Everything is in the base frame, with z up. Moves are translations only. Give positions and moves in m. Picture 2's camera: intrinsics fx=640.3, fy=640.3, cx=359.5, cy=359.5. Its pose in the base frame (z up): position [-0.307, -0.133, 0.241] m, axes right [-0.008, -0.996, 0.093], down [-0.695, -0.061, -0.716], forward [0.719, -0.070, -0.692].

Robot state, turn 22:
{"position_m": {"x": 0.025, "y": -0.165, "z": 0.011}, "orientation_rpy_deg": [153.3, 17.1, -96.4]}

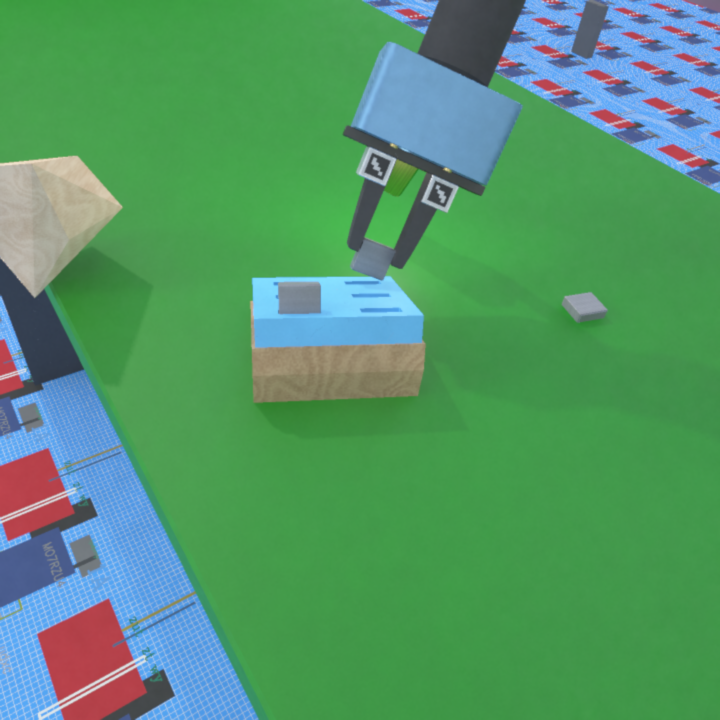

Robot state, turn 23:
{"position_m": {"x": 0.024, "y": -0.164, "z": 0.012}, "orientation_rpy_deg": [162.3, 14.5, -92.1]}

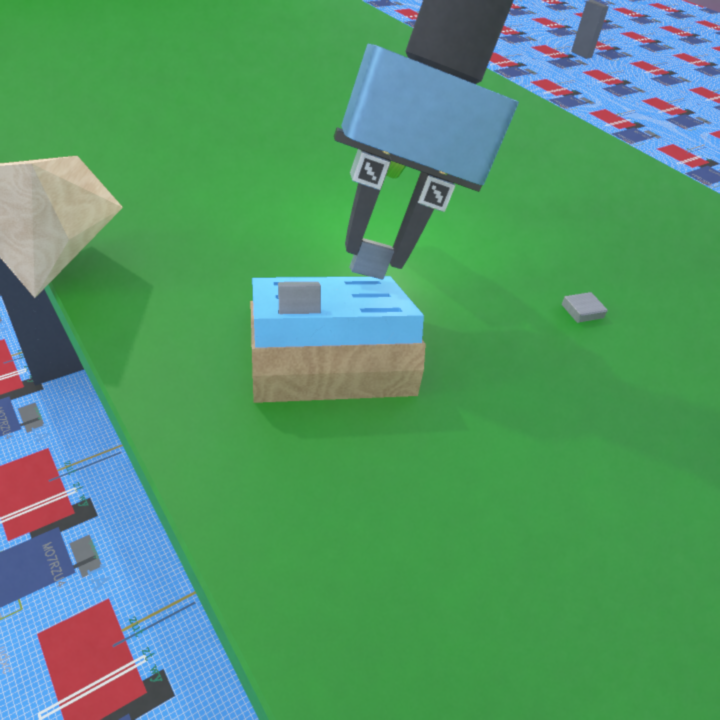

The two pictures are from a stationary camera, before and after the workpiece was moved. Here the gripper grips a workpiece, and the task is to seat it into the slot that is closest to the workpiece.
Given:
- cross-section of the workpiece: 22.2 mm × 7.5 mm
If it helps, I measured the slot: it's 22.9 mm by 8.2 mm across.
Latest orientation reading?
[162.3, 14.5, -92.1]
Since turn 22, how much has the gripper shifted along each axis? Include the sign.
{"x": -0.001, "y": 0.001, "z": 0.001}
